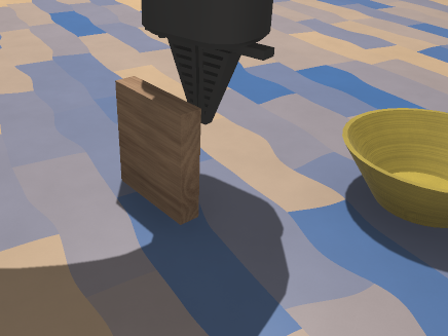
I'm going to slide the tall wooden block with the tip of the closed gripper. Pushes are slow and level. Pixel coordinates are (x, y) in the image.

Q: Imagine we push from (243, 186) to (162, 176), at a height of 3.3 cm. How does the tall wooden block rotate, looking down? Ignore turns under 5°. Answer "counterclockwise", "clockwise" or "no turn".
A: clockwise
